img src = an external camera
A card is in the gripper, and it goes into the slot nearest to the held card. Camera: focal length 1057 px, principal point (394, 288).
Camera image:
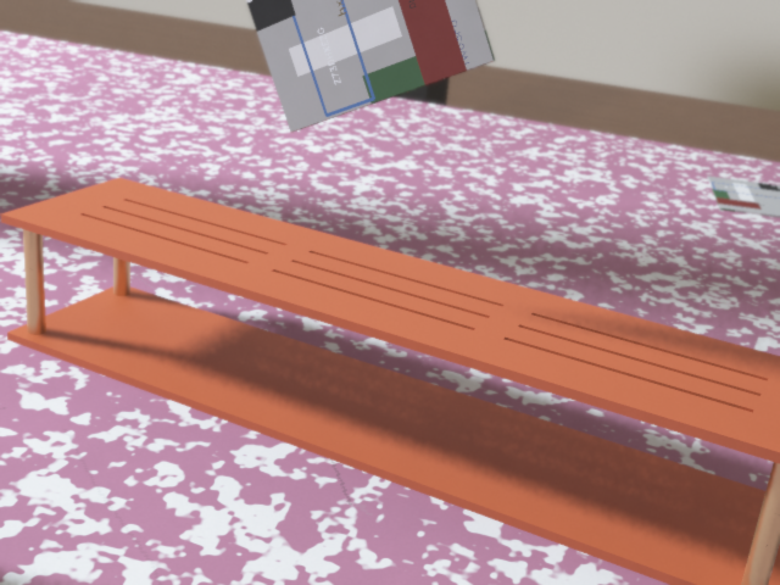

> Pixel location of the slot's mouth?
(369, 298)

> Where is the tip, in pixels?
(386, 99)

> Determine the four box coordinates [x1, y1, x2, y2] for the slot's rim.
[274, 270, 471, 329]

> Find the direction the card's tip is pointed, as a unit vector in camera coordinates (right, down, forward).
[0.31, 0.94, 0.14]

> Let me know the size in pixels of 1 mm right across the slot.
4.3

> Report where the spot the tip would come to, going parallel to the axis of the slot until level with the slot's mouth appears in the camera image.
(369, 298)

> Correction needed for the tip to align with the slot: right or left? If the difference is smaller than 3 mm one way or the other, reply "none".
none

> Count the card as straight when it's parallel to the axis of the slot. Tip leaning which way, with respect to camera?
Toward the camera.

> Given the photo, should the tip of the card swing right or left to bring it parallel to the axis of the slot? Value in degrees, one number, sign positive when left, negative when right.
23

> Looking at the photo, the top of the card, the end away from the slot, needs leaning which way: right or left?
right
